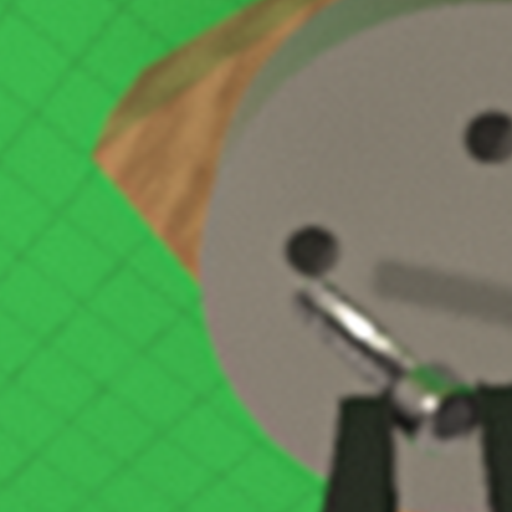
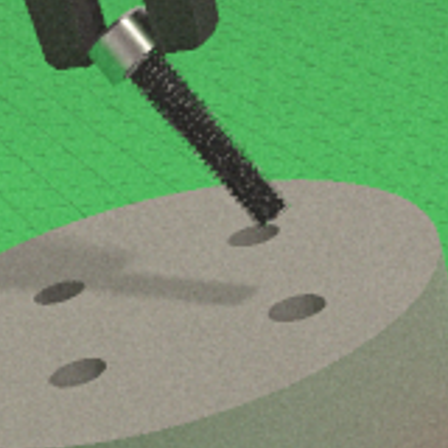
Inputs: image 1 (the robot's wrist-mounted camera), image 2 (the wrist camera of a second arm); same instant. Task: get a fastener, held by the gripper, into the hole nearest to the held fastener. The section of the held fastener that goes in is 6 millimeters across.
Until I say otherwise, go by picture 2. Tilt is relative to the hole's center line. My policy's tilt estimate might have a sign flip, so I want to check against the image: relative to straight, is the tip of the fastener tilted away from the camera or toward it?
The tip is tilted toward the camera.
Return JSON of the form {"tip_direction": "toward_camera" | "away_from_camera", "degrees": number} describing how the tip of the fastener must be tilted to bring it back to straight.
{"tip_direction": "away_from_camera", "degrees": 20}
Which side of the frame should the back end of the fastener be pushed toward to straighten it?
Right
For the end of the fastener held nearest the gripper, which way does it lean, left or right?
left
